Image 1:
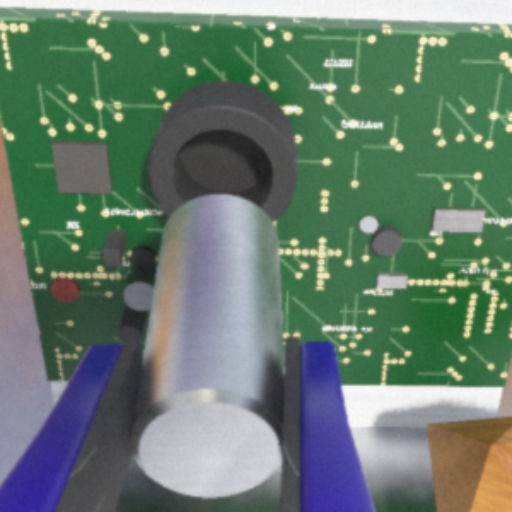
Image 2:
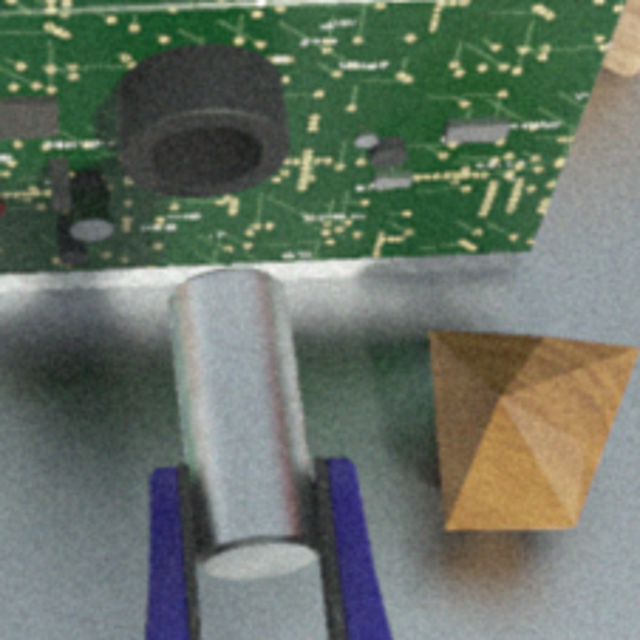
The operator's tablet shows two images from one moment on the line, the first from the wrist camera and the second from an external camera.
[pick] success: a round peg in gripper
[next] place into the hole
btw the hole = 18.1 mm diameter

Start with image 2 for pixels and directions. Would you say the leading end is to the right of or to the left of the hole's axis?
Right

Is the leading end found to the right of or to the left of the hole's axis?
Right

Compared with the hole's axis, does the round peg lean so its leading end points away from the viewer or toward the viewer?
Toward

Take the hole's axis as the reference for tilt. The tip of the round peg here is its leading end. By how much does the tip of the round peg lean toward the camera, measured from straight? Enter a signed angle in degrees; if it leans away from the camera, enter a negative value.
3°

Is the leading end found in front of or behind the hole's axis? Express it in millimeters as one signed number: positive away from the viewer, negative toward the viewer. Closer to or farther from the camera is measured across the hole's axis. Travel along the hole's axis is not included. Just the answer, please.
-0.9

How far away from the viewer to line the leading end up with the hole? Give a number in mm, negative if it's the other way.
0.9

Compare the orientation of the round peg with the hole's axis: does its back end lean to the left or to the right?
Right

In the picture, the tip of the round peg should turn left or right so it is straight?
right
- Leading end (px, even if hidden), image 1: (220, 240)
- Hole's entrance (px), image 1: (222, 176)
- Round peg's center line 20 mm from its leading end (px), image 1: (216, 323)
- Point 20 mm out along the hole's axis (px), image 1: (214, 233)
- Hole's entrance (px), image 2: (205, 157)
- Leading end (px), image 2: (225, 290)
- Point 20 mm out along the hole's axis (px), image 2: (214, 271)
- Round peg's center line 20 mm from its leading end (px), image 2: (241, 413)
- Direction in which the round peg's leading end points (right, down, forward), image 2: [-0.10, -0.93, 0.37]
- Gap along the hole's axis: 23.8 mm
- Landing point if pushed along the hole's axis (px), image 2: (214, 153)
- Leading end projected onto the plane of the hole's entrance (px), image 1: (230, 171)

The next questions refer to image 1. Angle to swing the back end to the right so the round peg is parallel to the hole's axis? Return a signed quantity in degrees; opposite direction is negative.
-2
